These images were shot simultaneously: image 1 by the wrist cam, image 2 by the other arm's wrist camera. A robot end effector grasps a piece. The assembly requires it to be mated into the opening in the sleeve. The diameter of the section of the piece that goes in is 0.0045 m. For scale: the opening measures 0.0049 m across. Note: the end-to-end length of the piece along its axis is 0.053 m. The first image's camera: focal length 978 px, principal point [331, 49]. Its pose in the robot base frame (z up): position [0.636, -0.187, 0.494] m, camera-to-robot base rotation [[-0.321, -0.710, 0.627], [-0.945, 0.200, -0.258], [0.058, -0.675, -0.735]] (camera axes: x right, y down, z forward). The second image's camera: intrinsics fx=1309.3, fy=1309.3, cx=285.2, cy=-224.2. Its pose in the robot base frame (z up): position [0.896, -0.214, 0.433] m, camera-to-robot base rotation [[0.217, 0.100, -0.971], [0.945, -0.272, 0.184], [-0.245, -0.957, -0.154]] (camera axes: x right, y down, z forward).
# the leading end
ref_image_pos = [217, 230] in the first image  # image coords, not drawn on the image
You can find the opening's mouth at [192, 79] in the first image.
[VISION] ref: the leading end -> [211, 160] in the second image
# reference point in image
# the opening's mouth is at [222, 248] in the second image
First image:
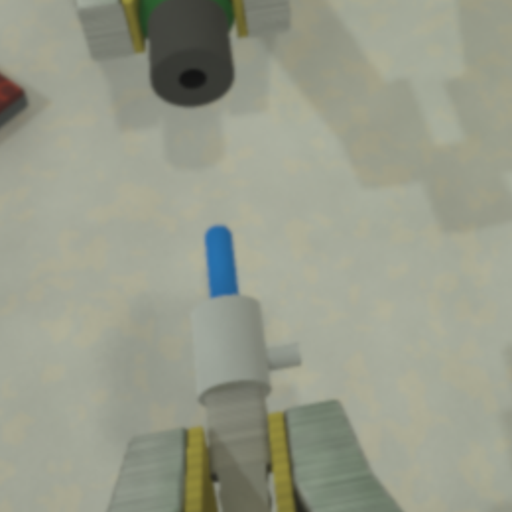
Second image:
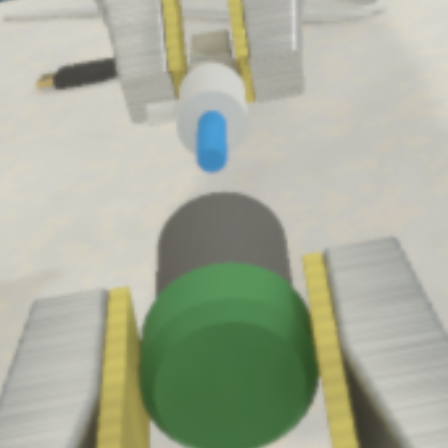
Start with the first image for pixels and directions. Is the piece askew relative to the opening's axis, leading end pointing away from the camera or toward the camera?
toward
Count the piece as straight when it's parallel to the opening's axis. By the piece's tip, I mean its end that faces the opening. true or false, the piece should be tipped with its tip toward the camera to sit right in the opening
false
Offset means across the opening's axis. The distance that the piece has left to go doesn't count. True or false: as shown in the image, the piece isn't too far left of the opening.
True
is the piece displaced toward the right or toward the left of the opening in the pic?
toward the right
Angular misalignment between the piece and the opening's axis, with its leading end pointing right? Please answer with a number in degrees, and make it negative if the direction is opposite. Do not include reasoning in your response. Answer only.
0
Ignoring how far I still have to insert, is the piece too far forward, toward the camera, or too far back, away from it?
It's too far back.
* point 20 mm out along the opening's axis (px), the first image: [200, 162]
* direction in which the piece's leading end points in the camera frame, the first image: [-0.17, -0.76, 0.62]
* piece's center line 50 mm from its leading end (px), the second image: [212, 51]
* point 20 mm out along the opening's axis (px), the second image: [216, 160]
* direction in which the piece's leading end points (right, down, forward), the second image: [0.05, 0.10, -0.99]
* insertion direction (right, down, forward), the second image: [0.08, 0.23, -0.97]
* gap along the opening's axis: 30.1 mm
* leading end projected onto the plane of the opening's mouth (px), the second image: [218, 291]
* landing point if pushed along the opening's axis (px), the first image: [204, 99]
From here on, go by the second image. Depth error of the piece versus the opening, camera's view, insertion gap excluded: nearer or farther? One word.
farther
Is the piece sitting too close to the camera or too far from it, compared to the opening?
Too far
